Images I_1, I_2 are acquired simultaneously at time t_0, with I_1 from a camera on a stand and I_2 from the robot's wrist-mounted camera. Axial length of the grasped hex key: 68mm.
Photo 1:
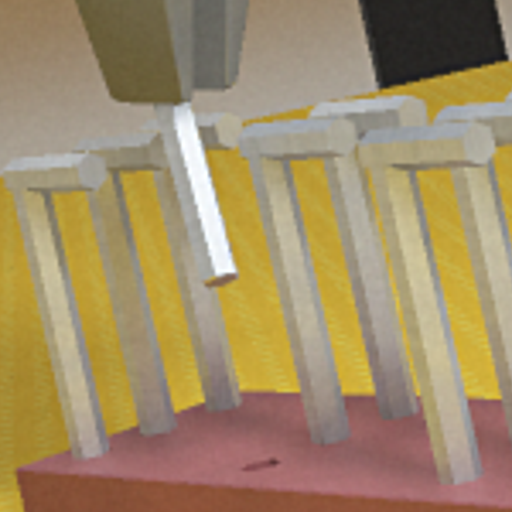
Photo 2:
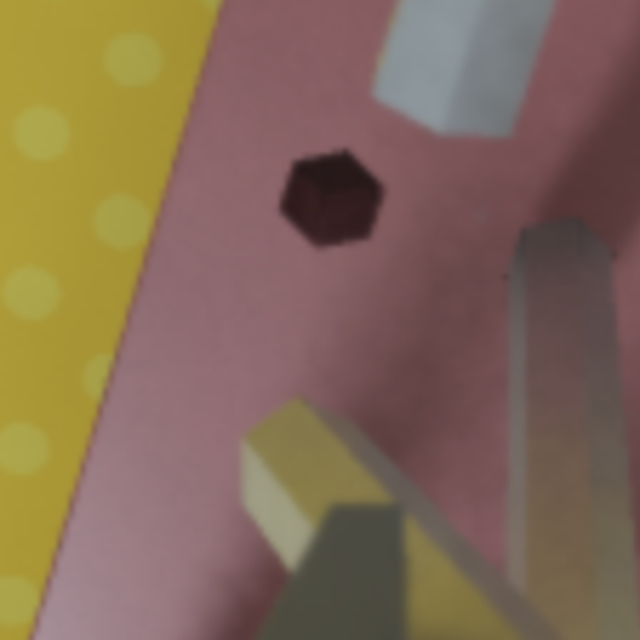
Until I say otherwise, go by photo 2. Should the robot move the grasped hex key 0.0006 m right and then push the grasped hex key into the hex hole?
No. That move goes the wrong way. Tilt the grasped hex key's back end 14° left and 19° to the far side, pivoting on its leading end. Twist it 17° clockwise, as seen from its back end. Shift the grasped hex key 0.0006 m left. Then push it straight in.
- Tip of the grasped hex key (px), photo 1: (220, 281)
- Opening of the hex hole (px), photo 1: (261, 465)
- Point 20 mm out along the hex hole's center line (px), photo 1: (236, 356)
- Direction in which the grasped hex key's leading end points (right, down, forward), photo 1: [0.22, 0.91, -0.36]
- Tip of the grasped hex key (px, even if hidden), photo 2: (297, 461)
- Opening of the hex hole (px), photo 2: (332, 199)
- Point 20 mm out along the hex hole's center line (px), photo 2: (307, 344)
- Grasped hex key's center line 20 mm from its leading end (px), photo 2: (383, 565)
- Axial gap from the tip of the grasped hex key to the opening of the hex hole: 0.0336 m
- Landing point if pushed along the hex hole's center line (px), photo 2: (341, 195)
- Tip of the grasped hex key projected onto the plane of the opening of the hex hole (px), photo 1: (262, 464)
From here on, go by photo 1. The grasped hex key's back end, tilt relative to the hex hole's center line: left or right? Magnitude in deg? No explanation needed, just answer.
Left, 2°
